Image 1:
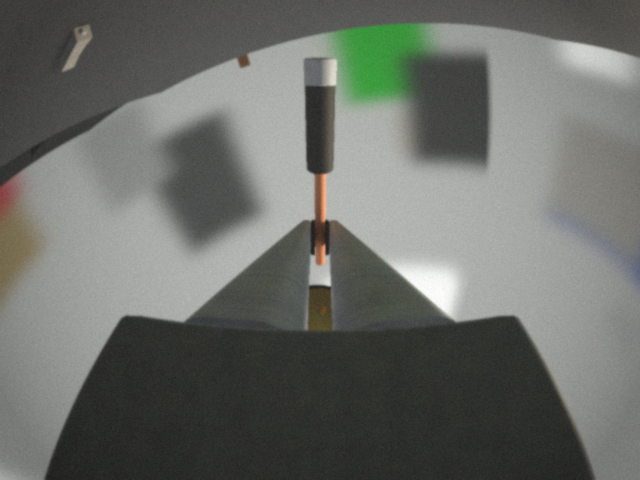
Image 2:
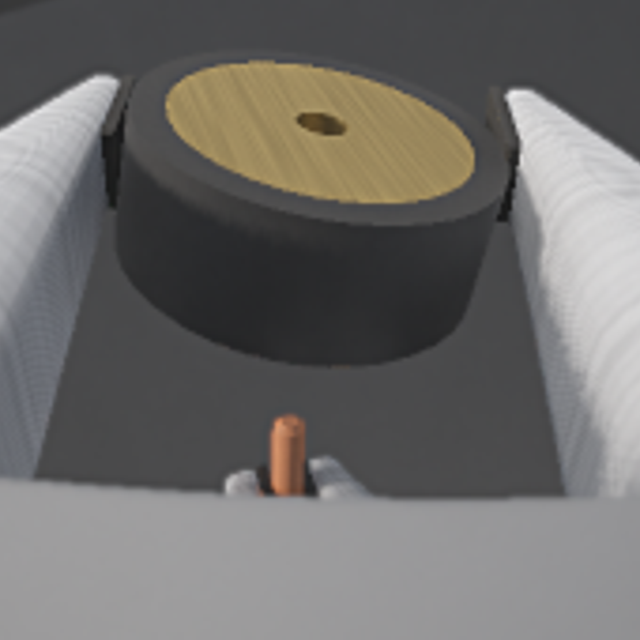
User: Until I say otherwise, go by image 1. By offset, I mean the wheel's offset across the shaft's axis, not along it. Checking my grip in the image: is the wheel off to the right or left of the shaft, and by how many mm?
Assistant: Right, 2 mm
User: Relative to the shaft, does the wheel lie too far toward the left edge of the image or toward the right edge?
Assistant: It lies too far toward the right edge.
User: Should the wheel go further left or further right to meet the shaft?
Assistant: left
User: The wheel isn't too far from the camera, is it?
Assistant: No, it isn't.
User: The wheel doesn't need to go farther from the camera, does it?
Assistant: Yes, it does.
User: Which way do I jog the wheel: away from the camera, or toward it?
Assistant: away
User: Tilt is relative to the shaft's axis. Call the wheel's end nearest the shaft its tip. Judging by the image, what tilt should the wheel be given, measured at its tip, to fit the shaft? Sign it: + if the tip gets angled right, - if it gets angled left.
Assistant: -8.7°
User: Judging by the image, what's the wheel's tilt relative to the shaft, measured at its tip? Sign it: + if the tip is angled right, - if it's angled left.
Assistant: 8.7°
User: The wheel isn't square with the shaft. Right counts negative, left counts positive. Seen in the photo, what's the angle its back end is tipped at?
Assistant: 8.7°
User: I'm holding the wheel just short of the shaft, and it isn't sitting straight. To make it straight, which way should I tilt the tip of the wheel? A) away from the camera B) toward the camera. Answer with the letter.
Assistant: B
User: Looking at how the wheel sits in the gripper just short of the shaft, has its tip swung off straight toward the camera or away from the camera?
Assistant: Its tip has swung 2.6° away from the camera.
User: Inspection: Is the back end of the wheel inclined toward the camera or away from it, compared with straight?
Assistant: The back end is inclined 2.6° toward the camera.
